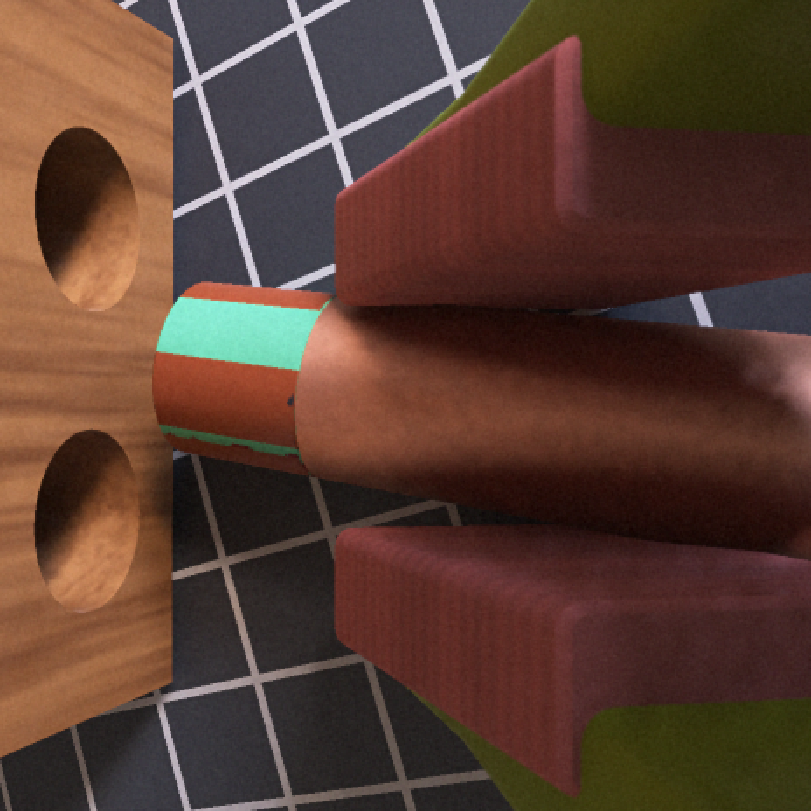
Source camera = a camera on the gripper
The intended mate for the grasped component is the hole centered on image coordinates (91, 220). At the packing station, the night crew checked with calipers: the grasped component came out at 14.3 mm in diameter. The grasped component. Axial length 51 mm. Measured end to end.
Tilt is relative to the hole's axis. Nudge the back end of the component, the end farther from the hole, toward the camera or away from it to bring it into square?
Away from it
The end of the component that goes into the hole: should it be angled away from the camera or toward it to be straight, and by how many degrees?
Toward the camera, 2°
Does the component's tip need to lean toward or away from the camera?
It needs to lean toward the camera.
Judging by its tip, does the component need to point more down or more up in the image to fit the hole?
down
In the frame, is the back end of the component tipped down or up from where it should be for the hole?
down
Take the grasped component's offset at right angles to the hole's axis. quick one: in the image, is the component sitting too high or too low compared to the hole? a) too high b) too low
b
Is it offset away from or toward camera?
Away
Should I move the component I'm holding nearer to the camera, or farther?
I should move it nearer.
